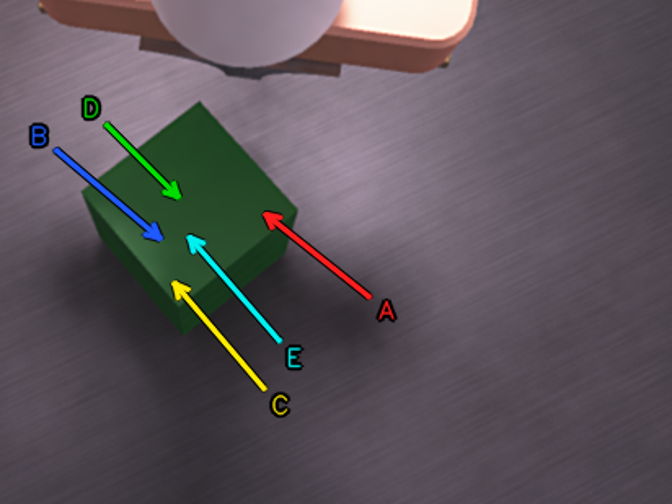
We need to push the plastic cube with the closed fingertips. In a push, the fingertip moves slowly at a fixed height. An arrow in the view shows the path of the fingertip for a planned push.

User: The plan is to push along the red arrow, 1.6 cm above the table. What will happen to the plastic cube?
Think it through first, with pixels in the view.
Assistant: The push goes from (369, 296) to (266, 214).
In the view, it goes mostly left.
The center of mass is at (190, 224). Projected to the push's height, it's at (191, 233).
The push's line passes above the center of mass.
Pushing left, above the center of mass, turns it counterclockwise.
Answer: It slides, and turns counterclockwise by about 25° (seen from above).
